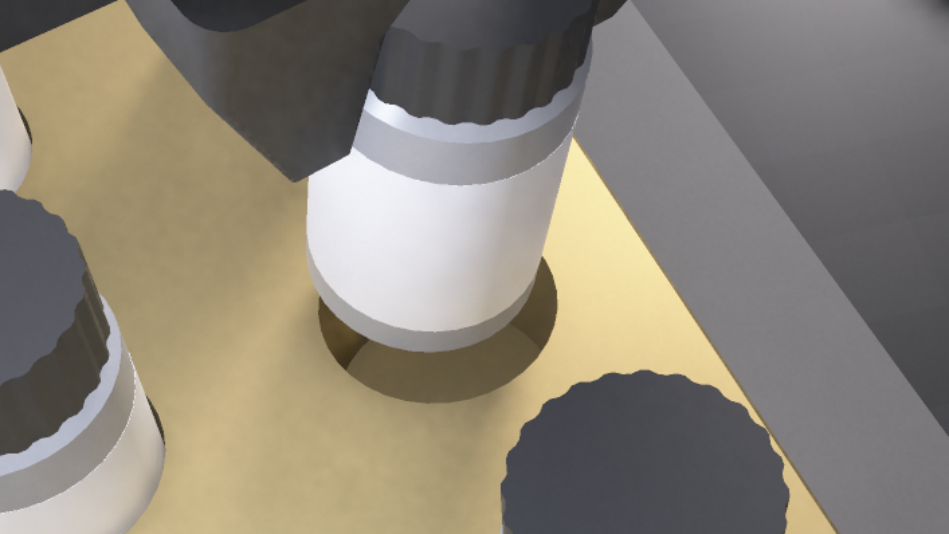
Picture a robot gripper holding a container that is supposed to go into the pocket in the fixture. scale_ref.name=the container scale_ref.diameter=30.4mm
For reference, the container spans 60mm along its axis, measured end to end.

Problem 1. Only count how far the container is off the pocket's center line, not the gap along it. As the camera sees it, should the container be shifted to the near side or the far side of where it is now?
the near side
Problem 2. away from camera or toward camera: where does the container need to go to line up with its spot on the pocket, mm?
toward camera, 4.8 mm
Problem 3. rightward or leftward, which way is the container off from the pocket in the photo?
leftward
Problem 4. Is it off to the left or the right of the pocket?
left
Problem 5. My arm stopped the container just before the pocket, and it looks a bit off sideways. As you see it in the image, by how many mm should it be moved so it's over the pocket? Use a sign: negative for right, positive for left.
-1.6 mm
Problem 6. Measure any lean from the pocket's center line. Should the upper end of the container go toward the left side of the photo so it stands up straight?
Yes
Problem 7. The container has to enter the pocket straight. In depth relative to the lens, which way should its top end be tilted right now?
Away from the lens
